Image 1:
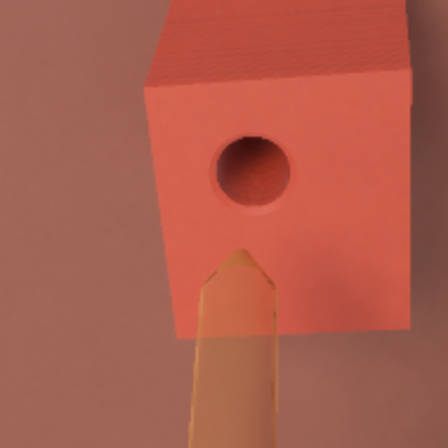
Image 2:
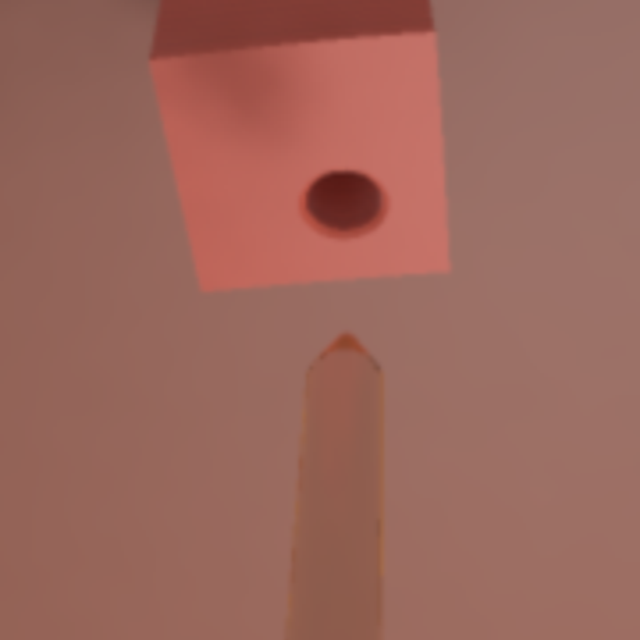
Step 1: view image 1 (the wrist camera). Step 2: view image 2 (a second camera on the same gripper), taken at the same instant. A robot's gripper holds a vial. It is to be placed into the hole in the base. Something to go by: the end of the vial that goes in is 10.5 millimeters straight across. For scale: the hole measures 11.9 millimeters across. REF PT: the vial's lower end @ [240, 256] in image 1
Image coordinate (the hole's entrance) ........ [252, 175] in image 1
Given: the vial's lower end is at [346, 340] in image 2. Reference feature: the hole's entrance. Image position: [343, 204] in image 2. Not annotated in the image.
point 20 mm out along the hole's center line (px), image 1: [244, 234]
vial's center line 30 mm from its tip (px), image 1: [234, 399]
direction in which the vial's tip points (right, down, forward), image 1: [0.05, -0.74, 0.67]
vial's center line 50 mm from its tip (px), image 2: [335, 606]
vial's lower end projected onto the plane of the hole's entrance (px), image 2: [343, 212]
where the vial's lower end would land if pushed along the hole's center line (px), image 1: [253, 166]

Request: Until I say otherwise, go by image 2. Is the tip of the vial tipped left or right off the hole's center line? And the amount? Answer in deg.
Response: right, 2°

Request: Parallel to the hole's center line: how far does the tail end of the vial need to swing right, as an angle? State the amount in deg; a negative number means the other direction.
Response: 2

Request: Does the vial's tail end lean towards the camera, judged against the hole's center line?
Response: yes

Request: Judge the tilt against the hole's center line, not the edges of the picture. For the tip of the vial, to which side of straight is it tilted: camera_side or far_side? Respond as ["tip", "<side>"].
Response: ["tip", "far_side"]

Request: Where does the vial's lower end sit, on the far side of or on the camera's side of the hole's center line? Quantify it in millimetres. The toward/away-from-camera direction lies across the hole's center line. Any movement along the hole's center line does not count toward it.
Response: far side, 1 mm

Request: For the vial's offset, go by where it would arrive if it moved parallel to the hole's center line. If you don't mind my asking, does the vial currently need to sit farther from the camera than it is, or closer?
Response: closer

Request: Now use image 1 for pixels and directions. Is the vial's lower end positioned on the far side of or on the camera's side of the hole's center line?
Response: camera's side
